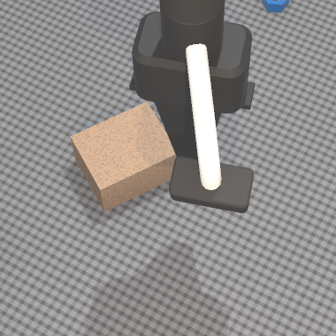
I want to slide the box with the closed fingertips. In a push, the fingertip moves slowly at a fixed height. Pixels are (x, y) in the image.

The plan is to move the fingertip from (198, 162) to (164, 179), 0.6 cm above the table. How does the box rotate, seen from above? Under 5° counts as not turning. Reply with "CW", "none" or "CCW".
CW

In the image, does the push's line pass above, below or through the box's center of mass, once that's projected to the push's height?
Below it

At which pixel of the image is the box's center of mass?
(125, 156)

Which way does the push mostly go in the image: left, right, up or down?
left
